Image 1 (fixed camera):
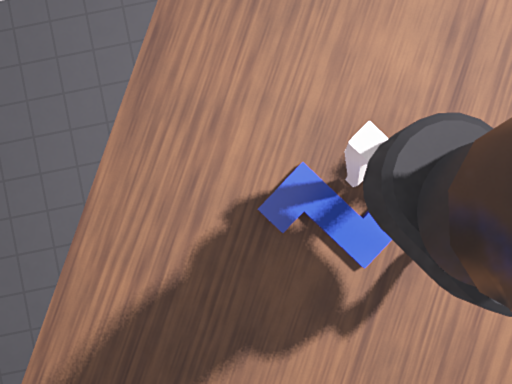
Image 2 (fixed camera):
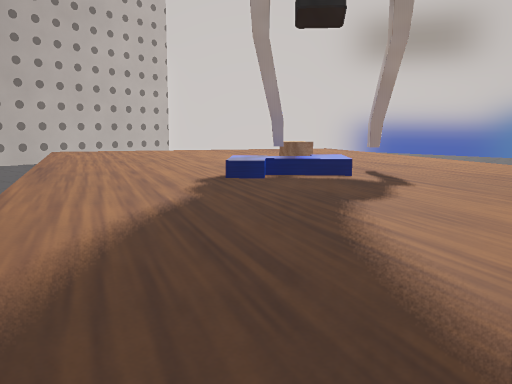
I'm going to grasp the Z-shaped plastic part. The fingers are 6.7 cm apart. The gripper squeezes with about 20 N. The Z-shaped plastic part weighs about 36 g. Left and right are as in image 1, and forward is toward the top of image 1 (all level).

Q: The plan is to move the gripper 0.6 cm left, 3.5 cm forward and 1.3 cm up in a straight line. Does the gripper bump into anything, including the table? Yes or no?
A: No
